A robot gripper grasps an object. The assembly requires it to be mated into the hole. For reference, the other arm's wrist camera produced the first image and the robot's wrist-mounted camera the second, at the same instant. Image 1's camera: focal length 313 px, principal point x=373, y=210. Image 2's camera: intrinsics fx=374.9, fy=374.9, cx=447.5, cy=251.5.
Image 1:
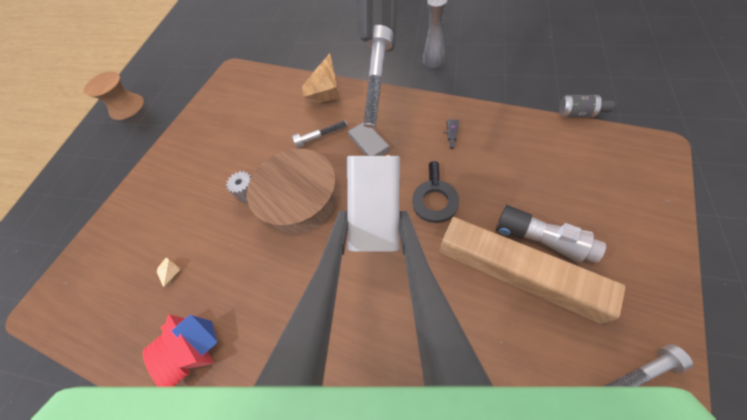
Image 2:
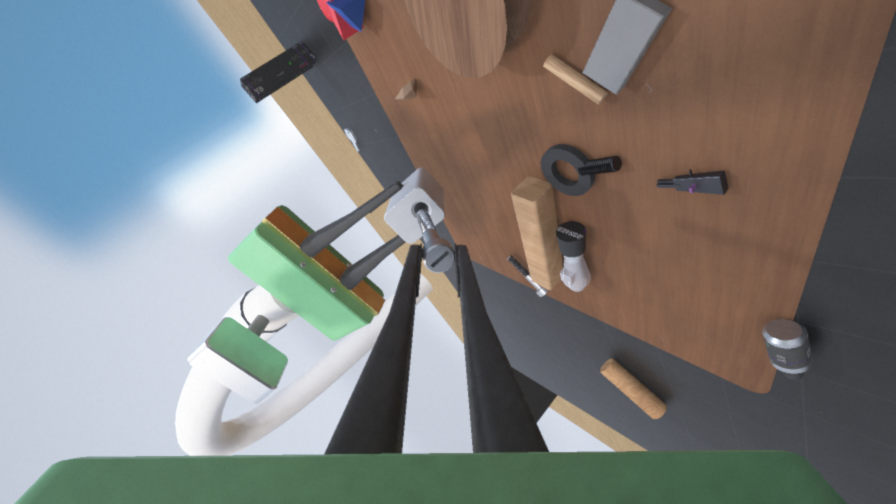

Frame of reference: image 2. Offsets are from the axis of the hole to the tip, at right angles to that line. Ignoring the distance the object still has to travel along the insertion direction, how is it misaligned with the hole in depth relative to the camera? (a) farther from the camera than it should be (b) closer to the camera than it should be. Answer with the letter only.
b
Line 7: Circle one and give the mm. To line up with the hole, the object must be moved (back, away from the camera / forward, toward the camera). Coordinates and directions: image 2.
Back, away from the camera, 4.1 mm
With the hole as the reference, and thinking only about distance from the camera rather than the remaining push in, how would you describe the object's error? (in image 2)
Closer to the camera than the target
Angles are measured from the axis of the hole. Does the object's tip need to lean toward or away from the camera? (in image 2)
It needs to lean toward the camera.
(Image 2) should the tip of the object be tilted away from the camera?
no
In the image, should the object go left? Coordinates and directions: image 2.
Yes
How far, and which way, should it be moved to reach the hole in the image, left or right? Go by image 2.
1.3 mm left
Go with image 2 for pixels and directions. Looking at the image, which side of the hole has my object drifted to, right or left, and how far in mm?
Right, 1.3 mm
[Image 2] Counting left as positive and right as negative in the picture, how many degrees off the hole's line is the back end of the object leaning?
-10°
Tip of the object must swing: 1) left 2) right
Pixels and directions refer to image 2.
2
